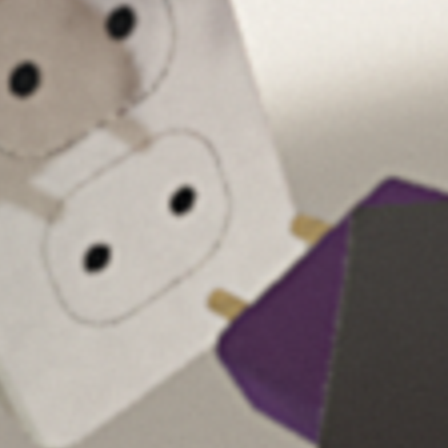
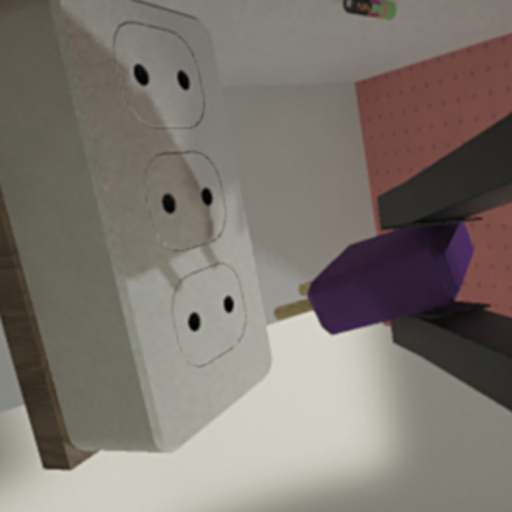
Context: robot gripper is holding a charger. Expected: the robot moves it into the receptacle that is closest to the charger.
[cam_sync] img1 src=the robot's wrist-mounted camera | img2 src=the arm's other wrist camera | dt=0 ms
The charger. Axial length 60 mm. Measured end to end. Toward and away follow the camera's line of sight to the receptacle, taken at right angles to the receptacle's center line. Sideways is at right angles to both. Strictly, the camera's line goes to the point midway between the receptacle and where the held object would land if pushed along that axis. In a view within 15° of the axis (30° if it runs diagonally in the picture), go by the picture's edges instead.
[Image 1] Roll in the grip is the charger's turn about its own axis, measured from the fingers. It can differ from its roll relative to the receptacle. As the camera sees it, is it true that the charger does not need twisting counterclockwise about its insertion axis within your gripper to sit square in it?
Yes
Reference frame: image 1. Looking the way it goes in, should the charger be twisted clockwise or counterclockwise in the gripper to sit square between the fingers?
It should be twisted clockwise in the gripper.
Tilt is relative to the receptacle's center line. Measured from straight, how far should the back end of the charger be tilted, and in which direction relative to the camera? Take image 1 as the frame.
10°, away from the camera
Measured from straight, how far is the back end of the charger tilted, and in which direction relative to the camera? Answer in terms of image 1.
10°, toward the camera
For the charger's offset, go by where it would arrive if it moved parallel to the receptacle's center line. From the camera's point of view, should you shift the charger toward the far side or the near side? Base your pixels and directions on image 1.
The near side
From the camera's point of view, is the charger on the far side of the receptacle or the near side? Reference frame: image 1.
The far side
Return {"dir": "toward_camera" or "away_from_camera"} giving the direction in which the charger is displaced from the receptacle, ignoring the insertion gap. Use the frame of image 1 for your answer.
{"dir": "away_from_camera"}
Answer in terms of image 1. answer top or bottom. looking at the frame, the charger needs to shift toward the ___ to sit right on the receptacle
bottom
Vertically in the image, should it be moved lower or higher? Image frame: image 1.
Lower
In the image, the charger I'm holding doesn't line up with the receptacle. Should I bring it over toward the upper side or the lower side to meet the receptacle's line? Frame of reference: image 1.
lower
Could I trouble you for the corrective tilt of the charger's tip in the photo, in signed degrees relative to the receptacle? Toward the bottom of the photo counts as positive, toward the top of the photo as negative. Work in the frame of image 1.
-5°
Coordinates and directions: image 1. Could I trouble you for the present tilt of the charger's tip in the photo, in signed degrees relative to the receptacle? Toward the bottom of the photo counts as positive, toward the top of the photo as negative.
+5°
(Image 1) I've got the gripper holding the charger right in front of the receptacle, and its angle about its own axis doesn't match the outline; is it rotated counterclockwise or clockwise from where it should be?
It's rotated 8° counterclockwise from where it should be.
